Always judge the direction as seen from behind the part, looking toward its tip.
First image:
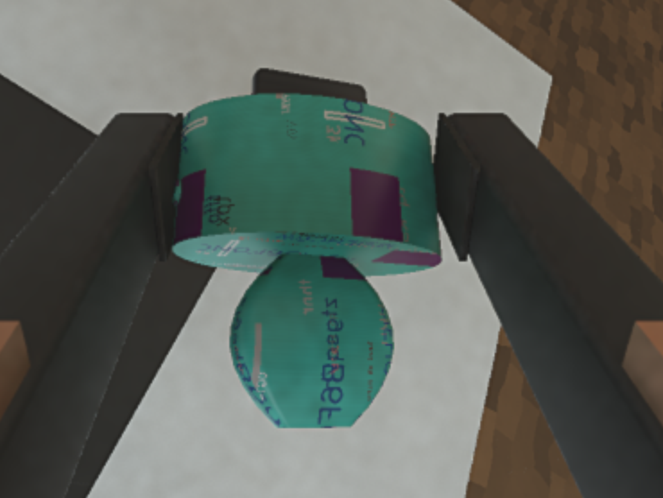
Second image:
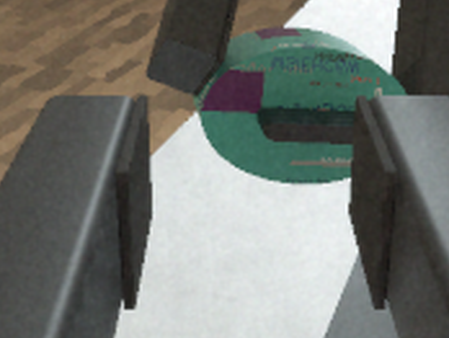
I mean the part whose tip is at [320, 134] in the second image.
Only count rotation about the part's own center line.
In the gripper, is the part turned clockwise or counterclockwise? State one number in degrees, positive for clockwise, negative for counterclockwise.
19

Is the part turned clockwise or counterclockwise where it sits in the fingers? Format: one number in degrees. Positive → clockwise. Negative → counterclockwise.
19
